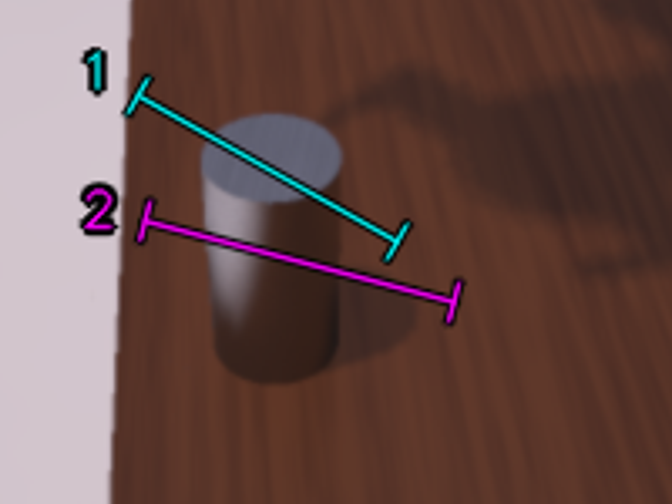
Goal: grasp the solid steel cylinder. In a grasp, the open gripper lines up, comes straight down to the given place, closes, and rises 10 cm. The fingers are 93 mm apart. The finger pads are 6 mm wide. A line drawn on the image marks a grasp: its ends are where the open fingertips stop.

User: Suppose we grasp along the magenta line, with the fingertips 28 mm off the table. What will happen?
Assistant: It's held firmly, and lifts cleanly.
